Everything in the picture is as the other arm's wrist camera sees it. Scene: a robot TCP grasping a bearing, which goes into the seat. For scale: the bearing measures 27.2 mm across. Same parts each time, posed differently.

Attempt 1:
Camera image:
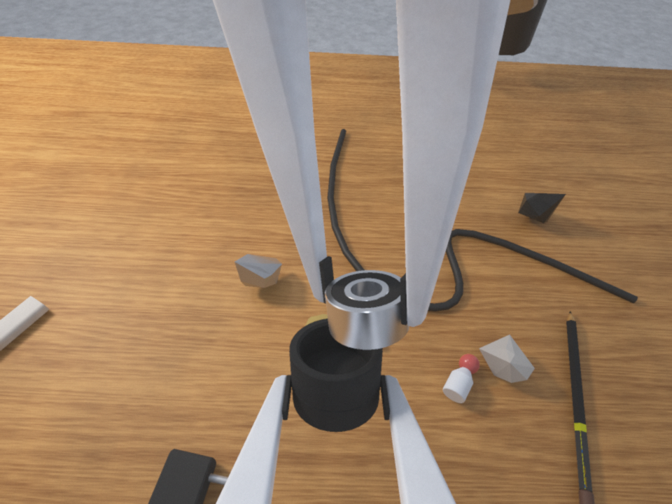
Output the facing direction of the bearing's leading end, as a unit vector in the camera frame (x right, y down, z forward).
[0.09, 0.91, 0.40]
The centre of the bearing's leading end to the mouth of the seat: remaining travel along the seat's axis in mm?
15 mm

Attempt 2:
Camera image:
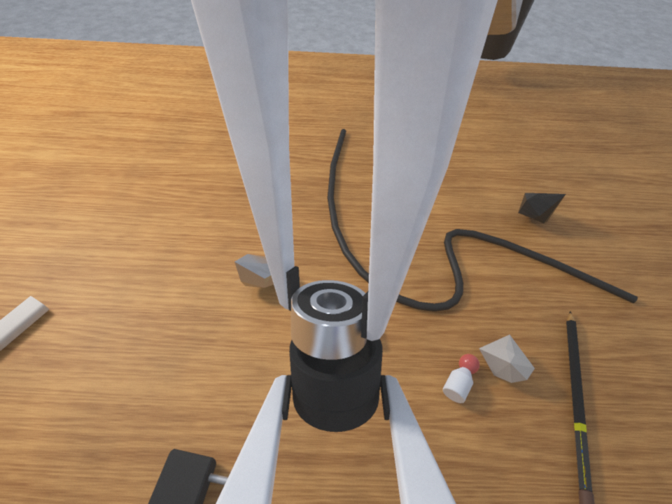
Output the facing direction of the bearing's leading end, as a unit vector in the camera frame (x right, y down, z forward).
[-0.07, 0.89, 0.45]
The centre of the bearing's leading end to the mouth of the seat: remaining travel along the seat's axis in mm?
9 mm

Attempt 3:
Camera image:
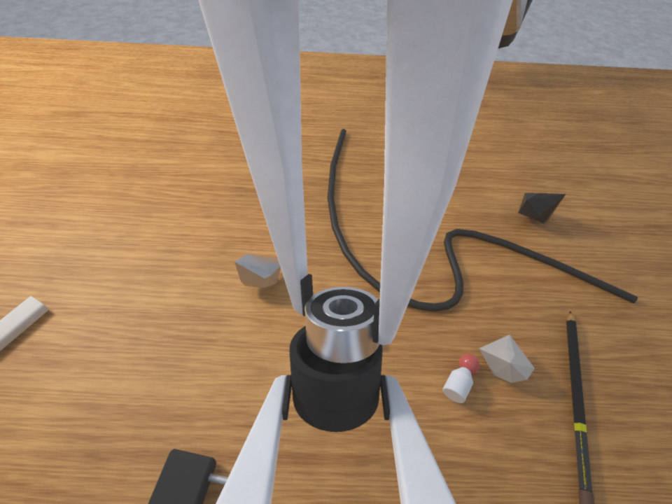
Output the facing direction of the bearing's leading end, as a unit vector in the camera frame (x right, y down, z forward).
[0.01, 0.90, 0.44]
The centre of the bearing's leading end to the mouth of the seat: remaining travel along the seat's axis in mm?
4 mm

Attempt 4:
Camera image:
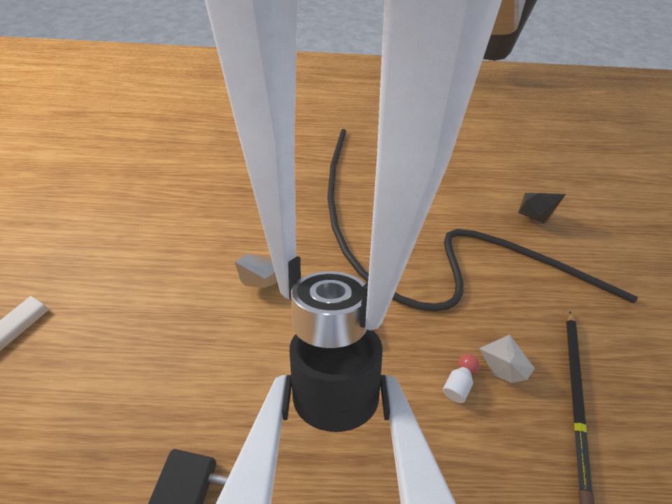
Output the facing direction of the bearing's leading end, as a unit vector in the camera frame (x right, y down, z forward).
[-0.03, 0.89, 0.45]
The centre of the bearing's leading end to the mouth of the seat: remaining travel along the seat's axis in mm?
11 mm

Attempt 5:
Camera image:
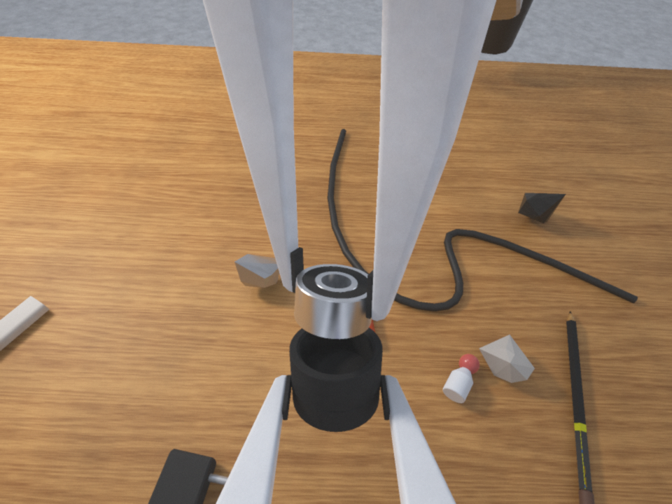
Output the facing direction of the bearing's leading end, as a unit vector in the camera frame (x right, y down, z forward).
[-0.09, 0.92, 0.39]
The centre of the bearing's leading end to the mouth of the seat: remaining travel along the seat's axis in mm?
15 mm

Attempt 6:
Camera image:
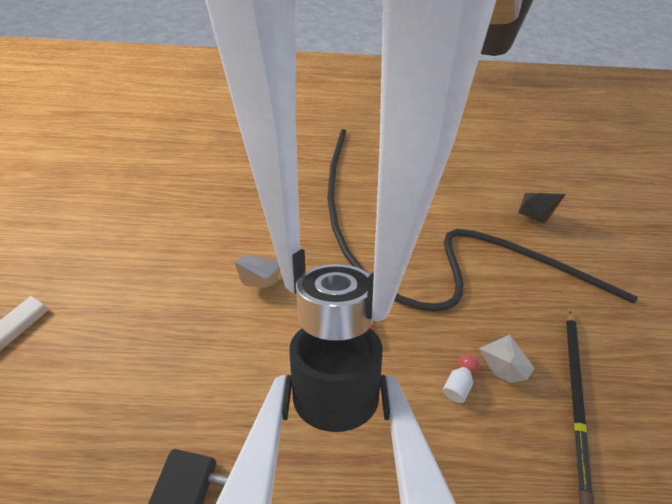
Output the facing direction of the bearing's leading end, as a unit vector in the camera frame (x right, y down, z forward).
[0.00, 0.89, 0.45]
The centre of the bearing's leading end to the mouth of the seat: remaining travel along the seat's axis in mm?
14 mm

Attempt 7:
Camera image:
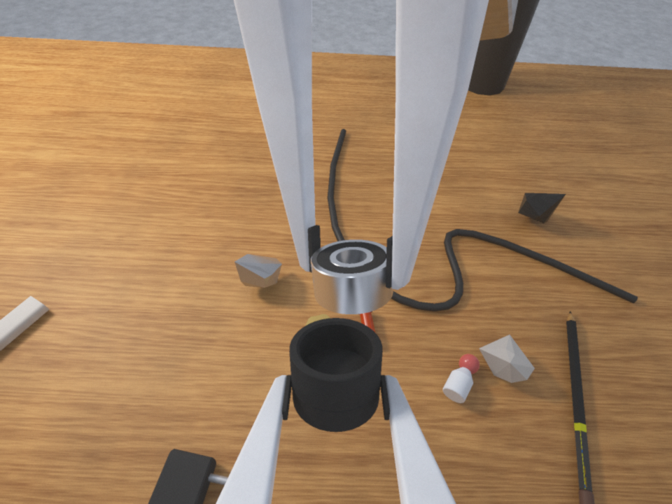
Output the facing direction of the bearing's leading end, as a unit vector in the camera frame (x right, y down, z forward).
[0.07, 0.89, 0.44]
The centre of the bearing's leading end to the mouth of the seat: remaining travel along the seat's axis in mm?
24 mm

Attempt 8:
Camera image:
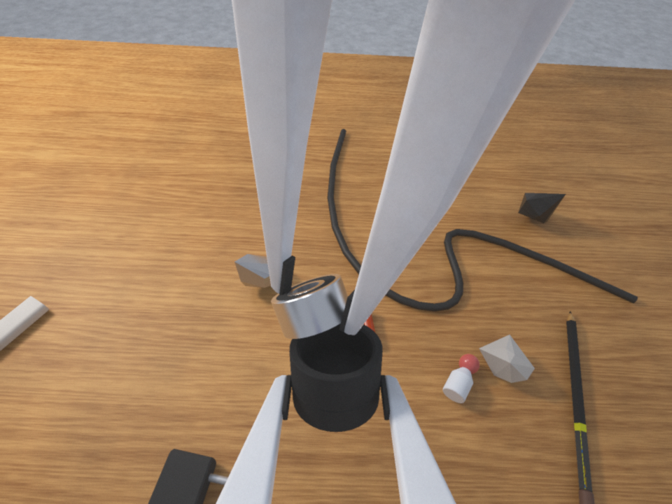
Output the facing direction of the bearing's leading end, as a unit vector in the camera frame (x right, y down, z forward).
[0.33, 0.94, 0.13]
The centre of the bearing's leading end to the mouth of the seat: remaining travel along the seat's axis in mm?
9 mm
